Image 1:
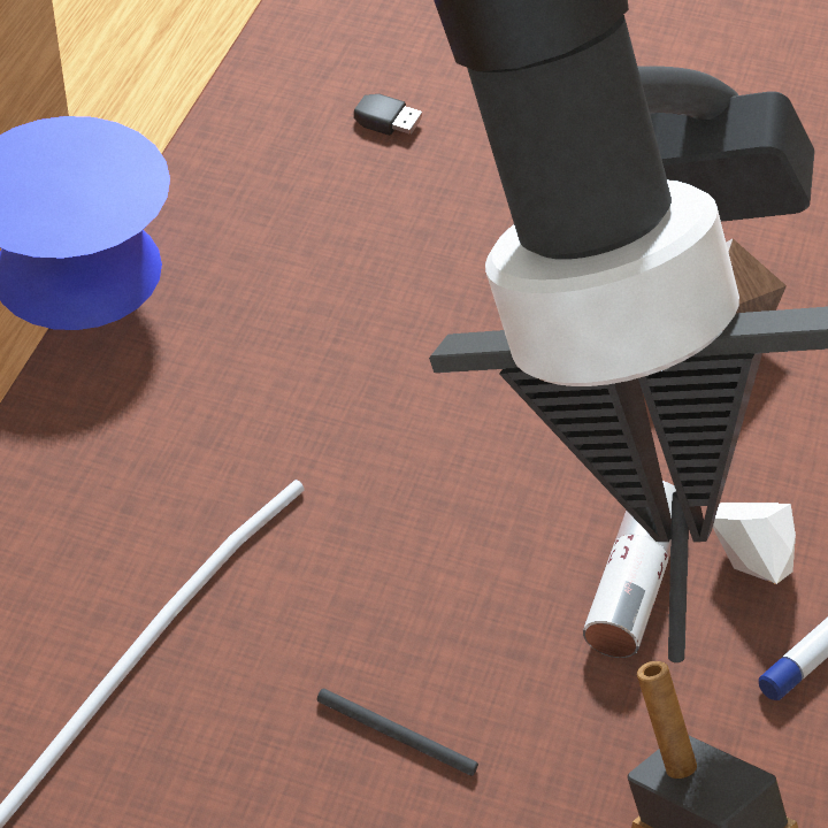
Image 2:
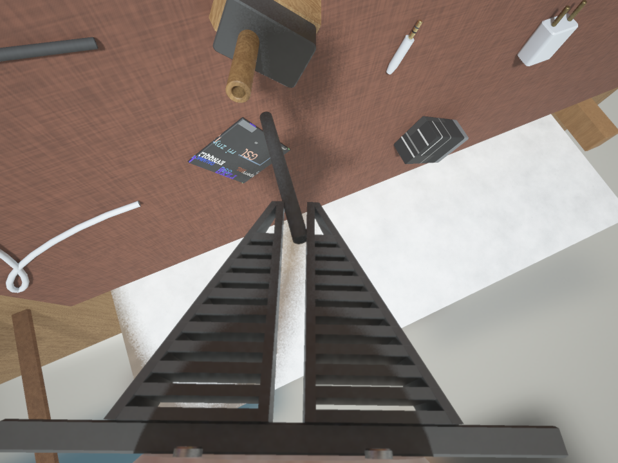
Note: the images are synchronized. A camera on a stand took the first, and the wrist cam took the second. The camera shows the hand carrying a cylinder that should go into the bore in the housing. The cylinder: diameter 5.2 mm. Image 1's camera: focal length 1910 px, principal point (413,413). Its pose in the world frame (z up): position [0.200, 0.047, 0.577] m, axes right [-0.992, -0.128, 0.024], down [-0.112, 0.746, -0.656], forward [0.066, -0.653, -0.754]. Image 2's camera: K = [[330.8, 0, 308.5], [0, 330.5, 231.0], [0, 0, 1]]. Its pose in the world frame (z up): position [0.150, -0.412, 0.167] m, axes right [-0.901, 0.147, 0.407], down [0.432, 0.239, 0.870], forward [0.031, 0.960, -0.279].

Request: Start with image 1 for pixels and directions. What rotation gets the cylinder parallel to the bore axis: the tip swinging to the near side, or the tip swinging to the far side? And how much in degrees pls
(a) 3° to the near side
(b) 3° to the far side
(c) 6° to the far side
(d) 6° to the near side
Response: d
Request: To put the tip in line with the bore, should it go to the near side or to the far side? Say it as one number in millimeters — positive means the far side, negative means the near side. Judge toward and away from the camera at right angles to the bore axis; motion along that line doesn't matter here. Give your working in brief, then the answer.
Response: Image 1: tip at (676,658), bore at (652,670)
Image 2: tip at (265,116), bore at (238,92)
Let g be the gap along the axis, d the offset away from image 1's camera, and s the offset to the right in image 1
s ≈ 8.3 mm
In image 1 it looks 1.5 mm out along the axis: 0.82 g + 0.58 d = 1.5
In image 2 it looks 5.7 mm out along the axis: 0.59 g - 0.56 d - 0.57 s = 5.7
Solving: g = 8.6 mm, d = -9.6 mm
Answer: +9.6
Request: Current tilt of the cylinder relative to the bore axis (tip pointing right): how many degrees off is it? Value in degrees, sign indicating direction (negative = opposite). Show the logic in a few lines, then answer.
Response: Tip at (676,658)
50 mm back along its center line: (680,527)
If it were straight, that would be at (637,525)
The difference has a component of 39.8 px right
At about 3.37 px/mm, that's 39.8 / 3.37 = 11.8 mm
Its rear end leans asin(11.8 / 50) = 14° that way, so its tip points left
Answer: -14
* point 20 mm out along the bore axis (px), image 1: (637,619)
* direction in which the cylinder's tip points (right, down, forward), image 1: [0.05, 0.85, 0.53]
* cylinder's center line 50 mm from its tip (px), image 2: (292,210)
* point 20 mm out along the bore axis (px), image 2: (231,125)
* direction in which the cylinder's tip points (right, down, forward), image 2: [-0.25, -0.81, 0.53]
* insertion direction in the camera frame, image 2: [0.01, -0.84, 0.54]
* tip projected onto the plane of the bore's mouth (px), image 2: (267,103)
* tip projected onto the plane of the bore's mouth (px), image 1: (682,680)
